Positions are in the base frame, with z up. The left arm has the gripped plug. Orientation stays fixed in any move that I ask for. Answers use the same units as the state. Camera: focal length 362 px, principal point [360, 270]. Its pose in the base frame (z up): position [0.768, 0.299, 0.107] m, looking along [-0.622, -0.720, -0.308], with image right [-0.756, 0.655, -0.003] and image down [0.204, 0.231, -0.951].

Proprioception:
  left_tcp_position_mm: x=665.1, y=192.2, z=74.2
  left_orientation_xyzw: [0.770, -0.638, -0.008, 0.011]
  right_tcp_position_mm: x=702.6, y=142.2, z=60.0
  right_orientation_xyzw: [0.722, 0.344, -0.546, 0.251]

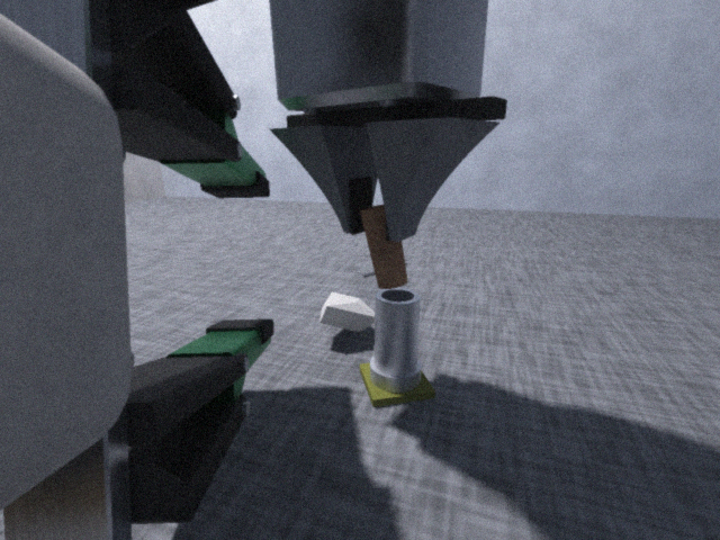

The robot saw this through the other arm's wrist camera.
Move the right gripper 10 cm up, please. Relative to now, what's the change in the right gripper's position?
x=0.0, y=0.0, z=100.0
